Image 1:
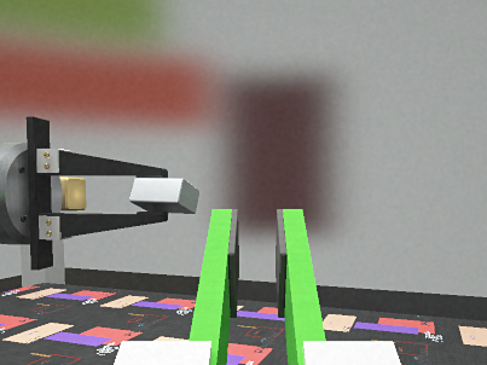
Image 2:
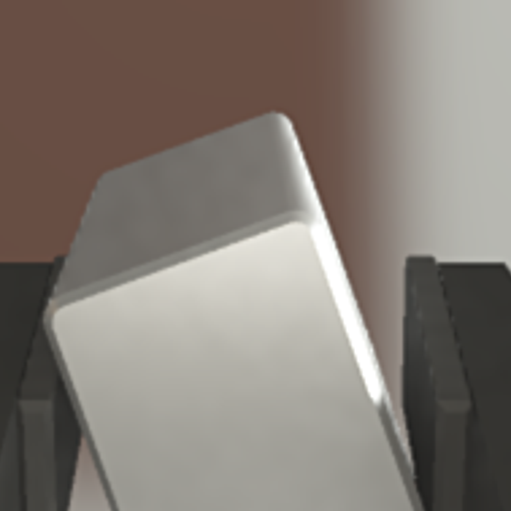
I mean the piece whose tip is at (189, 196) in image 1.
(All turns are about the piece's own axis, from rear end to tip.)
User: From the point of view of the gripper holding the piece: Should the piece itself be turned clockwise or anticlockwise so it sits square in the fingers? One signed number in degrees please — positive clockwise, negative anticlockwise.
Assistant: 20
